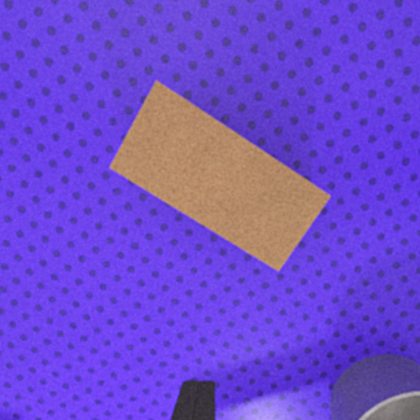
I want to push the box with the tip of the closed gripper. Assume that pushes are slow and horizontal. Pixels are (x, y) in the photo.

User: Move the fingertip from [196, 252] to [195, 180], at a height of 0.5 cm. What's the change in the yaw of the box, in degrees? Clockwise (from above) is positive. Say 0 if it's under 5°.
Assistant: 21
